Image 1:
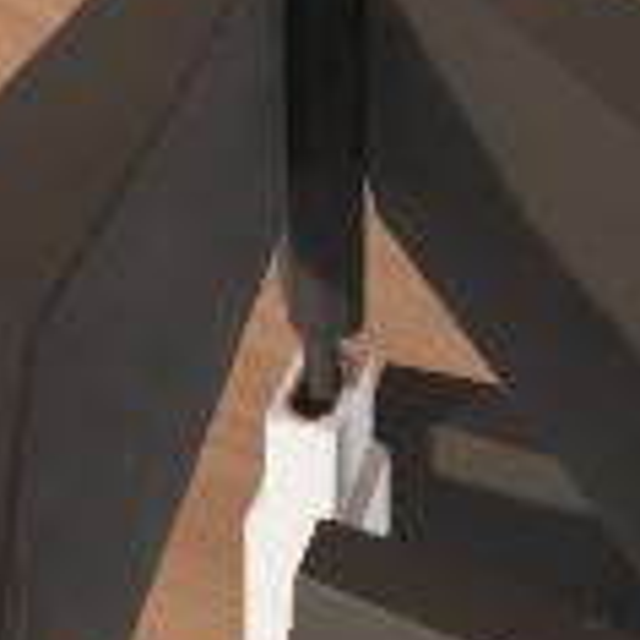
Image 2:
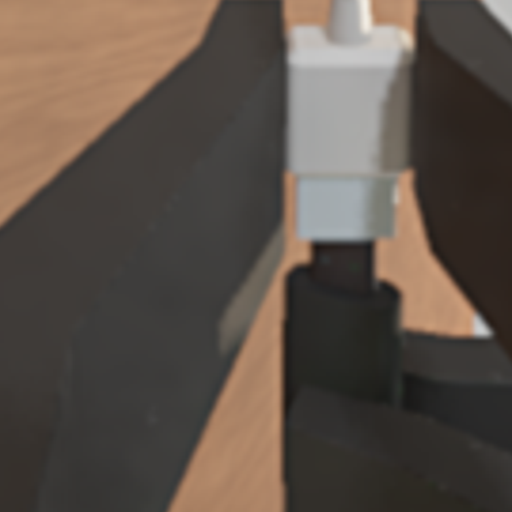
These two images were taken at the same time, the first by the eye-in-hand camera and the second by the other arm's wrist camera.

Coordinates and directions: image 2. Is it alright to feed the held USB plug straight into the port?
Not yet. Twist the held USB plug 23.1° clockwise, as seen from its rear end. Then guide it straight in.
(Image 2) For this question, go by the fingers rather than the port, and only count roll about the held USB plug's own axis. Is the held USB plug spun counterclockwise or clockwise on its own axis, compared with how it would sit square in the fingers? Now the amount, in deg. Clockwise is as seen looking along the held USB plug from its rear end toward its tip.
2.4° counterclockwise
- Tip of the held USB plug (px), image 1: (320, 371)
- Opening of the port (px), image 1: (319, 384)
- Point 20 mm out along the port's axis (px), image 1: (322, 156)
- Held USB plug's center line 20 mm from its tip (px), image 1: (317, 142)
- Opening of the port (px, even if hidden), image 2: (344, 224)
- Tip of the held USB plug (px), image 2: (344, 232)
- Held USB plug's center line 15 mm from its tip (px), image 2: (341, 340)
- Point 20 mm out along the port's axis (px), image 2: (341, 369)
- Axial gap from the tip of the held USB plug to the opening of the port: 1 mm
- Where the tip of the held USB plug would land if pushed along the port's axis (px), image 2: (344, 224)
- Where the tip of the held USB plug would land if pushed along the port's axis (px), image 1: (320, 384)
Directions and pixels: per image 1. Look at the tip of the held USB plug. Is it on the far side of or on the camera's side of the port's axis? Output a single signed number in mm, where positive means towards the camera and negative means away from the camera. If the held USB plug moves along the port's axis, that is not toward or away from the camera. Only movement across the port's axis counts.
0
